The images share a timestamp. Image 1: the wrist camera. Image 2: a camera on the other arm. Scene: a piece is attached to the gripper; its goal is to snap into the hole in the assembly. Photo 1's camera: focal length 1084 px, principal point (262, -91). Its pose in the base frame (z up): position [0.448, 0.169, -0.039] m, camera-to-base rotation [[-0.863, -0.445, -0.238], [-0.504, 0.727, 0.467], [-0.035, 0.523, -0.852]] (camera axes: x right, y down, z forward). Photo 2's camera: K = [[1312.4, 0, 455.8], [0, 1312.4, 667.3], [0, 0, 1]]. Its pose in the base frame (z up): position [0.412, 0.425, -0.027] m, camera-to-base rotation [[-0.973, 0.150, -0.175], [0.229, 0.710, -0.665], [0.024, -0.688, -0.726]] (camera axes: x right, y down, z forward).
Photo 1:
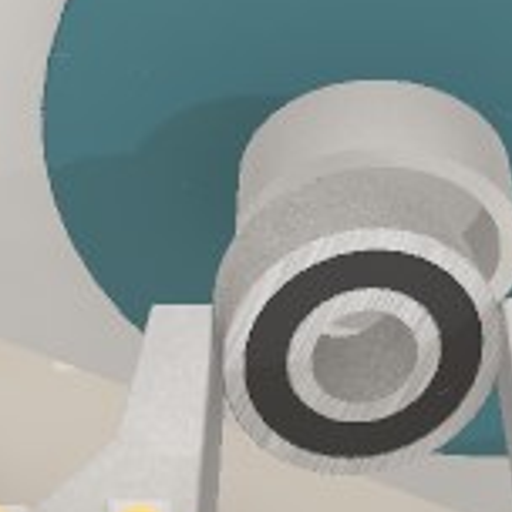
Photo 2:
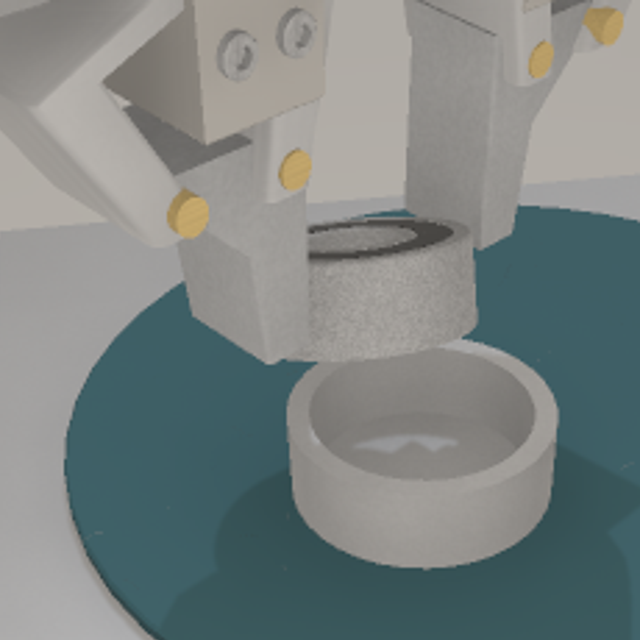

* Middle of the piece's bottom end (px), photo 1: (344, 293)
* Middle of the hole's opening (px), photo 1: (378, 253)
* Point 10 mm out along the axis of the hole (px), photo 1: (383, 313)
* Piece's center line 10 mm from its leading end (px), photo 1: (360, 343)
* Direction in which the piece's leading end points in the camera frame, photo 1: [-0.11, -0.25, 0.96]
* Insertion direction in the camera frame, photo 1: [0.04, -0.52, 0.85]
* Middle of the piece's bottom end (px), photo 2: (361, 329)
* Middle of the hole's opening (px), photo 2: (422, 409)
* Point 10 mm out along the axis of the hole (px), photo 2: (422, 352)
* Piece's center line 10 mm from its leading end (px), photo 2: (354, 257)
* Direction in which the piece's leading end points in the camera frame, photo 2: [0.07, 0.88, 0.48]
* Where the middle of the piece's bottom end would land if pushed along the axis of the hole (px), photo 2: (363, 403)
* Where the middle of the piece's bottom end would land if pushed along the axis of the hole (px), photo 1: (341, 217)
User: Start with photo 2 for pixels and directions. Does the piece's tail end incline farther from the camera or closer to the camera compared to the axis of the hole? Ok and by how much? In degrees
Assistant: 18° farther
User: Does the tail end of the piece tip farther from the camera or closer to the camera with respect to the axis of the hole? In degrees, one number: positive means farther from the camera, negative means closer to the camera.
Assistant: 18
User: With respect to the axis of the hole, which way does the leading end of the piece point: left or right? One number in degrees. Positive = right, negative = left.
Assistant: 4
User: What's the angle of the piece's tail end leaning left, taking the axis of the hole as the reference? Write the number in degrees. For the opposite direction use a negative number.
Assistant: 4
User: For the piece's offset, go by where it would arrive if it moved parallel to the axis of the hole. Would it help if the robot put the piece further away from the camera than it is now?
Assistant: No
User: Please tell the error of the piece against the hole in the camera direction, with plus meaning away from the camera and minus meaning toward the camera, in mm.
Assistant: +2 mm
